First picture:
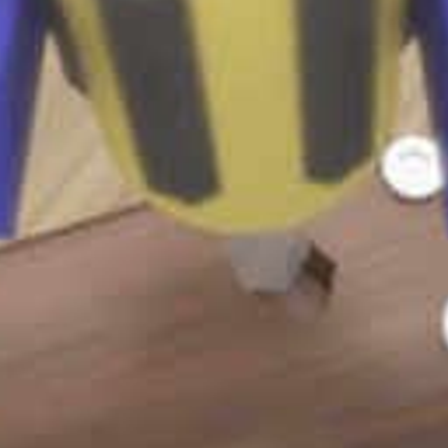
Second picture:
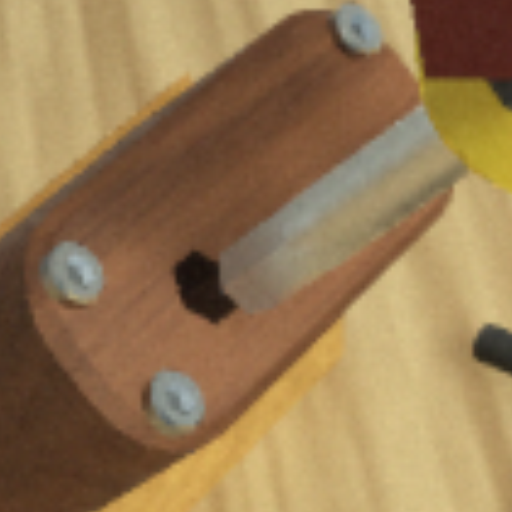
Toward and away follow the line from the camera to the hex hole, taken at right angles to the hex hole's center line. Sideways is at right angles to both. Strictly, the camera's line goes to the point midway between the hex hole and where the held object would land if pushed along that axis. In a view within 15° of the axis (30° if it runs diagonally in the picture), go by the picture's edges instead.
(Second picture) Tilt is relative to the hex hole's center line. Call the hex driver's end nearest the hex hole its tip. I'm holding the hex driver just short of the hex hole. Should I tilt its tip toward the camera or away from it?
Away from the camera.
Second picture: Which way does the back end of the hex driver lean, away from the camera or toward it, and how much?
Away from the camera, 2 degrees.
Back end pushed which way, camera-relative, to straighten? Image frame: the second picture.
Toward the camera.
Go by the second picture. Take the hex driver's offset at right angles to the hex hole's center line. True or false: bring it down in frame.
False
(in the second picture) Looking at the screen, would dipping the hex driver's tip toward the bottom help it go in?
No
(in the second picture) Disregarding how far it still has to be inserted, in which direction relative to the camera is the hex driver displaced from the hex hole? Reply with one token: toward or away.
away
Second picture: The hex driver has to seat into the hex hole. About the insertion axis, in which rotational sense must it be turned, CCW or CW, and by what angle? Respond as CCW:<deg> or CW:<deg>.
CCW:17
